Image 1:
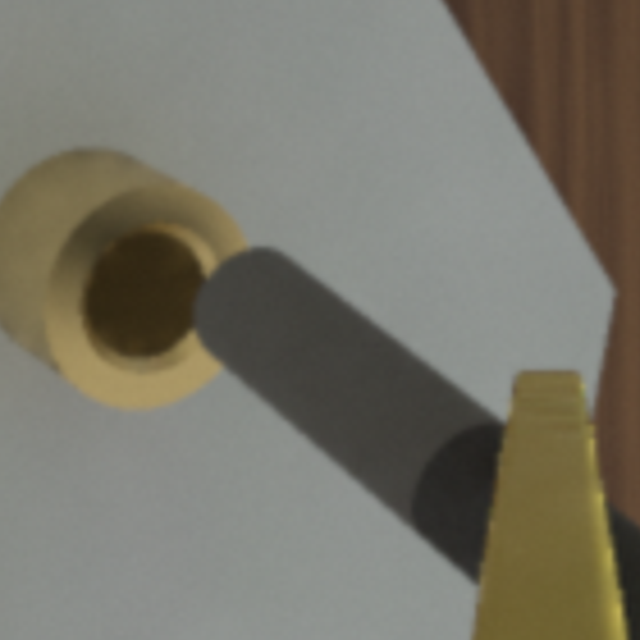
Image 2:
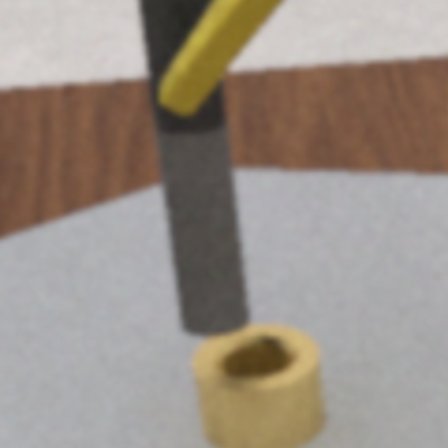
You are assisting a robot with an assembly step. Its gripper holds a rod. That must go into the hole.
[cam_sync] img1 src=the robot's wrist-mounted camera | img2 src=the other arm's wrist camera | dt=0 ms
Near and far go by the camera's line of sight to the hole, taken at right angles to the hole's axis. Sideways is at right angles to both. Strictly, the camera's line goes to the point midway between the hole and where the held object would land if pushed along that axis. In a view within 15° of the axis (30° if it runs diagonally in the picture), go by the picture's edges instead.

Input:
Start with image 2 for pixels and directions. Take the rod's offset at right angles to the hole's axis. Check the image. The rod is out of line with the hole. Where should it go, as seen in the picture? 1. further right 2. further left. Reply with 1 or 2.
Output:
1
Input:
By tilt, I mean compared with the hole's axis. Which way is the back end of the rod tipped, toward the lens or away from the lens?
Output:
Away from the lens
